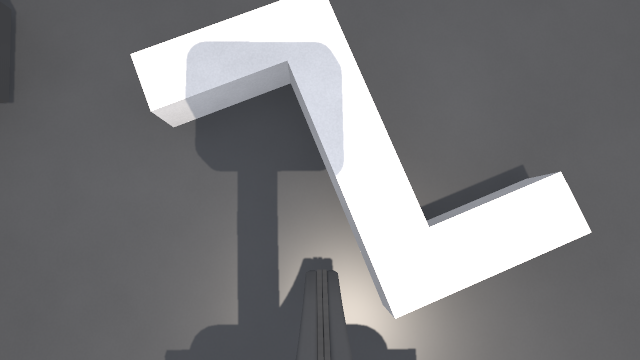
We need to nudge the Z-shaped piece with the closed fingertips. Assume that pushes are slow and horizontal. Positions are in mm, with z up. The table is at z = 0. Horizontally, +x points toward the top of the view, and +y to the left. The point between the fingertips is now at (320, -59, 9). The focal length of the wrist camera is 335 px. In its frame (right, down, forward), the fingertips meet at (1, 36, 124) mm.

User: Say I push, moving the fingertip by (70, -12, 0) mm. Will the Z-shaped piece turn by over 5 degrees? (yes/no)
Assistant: no

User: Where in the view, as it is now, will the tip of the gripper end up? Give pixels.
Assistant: (352, 94)

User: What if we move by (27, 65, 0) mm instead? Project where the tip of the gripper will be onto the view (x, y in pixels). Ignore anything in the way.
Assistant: (148, 202)
